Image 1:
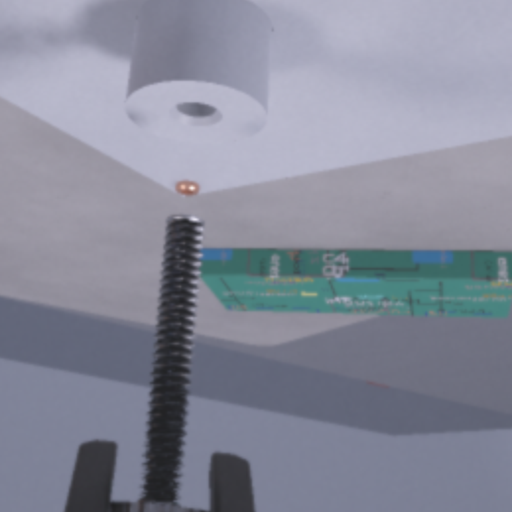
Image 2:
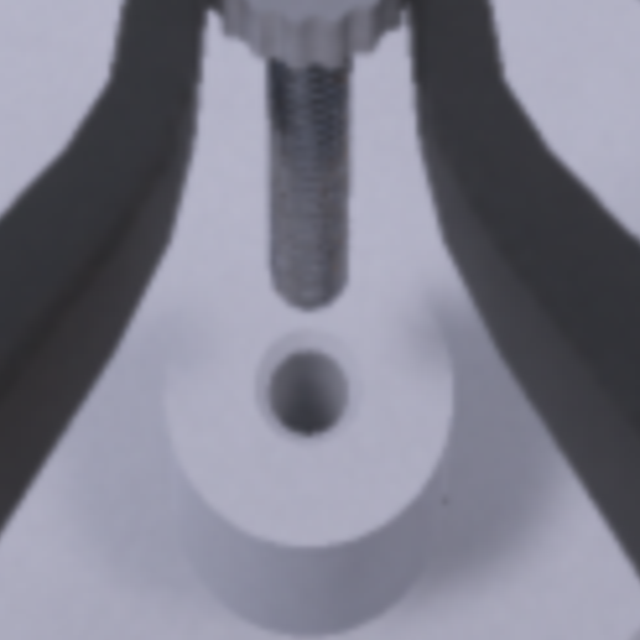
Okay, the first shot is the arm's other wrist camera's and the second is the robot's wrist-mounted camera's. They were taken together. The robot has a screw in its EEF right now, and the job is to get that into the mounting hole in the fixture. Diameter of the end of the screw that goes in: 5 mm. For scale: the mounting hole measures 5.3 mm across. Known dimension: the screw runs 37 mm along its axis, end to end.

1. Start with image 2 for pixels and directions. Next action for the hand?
It's lined up and straight, so guide it straight in.
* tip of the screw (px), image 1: (185, 220)
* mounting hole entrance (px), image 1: (195, 114)
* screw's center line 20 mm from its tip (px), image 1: (170, 385)
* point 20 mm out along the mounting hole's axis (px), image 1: (181, 261)
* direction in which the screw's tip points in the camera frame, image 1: [0.09, -0.90, 0.43]
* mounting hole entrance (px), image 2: (308, 385)
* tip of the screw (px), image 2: (308, 272)
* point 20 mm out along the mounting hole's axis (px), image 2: (309, 227)
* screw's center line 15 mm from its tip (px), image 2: (309, 142)
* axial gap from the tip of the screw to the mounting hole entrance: 14.7 mm
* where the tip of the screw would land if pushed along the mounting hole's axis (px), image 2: (308, 385)
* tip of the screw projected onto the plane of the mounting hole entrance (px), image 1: (195, 114)

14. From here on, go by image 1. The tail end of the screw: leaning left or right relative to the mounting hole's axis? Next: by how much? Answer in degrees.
0 degrees
